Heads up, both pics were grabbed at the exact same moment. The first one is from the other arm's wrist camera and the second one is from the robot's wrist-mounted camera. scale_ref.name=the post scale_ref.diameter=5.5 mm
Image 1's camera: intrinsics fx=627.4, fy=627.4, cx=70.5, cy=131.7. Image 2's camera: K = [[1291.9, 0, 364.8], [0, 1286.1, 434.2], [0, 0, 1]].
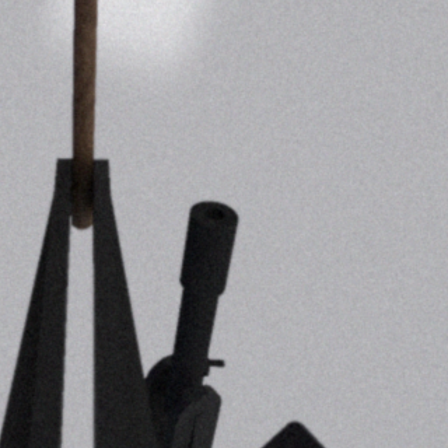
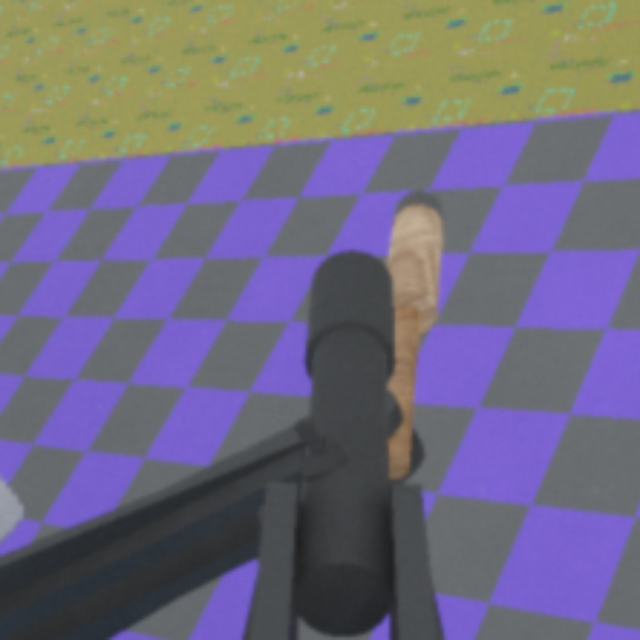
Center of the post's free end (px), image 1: (81, 226)
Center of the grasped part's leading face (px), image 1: (214, 213)
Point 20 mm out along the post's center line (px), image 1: (80, 289)
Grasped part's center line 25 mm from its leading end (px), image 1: (202, 284)
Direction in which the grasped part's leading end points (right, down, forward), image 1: [0.04, -0.89, -0.46]
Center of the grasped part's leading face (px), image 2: (352, 287)
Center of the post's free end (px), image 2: (393, 470)
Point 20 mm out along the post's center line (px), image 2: (386, 538)
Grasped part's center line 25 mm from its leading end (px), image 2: (350, 363)
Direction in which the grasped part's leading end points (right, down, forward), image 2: [0.01, -0.54, 0.84]
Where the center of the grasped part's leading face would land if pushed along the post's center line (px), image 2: (353, 281)
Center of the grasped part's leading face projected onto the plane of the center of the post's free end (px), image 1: (215, 206)

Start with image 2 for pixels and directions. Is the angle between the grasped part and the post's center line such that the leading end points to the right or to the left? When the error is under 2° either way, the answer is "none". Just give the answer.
Left

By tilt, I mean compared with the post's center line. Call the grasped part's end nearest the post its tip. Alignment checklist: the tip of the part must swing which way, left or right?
right

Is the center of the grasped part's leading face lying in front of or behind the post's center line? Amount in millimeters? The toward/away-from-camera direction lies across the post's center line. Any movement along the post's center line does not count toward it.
36 mm in front

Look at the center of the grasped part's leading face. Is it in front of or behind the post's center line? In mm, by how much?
36 mm in front

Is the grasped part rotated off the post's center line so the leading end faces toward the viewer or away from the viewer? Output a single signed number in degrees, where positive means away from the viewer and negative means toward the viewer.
1

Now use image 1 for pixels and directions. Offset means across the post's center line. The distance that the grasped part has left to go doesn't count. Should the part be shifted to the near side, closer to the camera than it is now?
Yes

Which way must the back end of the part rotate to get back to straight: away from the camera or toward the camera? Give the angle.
Toward the camera, 3°
